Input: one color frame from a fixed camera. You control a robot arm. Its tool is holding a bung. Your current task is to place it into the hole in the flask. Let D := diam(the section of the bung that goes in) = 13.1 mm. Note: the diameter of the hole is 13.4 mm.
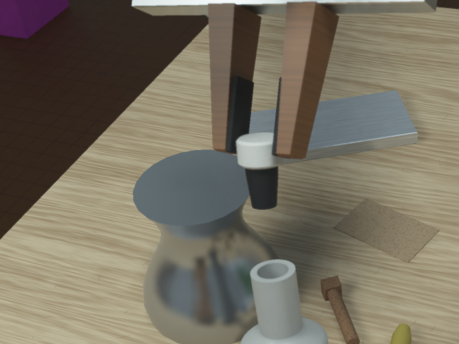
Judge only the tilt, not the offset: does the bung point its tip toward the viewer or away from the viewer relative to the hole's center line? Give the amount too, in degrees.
6.1° toward

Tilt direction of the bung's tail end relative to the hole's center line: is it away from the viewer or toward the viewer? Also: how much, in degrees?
6.1° away

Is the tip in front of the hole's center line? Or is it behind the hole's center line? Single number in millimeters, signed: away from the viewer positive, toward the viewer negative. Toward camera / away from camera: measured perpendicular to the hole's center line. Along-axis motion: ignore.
0.9

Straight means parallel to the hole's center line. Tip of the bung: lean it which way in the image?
Right

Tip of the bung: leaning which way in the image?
Left
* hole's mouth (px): (272, 270)
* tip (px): (264, 205)
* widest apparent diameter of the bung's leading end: 25 px
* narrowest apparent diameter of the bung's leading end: 8 px
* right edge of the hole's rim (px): (288, 268)
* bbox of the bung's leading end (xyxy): [251, 201, 277, 209]
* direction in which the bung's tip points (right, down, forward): [0.05, 0.94, 0.33]
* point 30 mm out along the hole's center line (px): (263, 206)
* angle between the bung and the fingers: 20.5°
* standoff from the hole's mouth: 29.8 mm
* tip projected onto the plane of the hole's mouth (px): (274, 269)
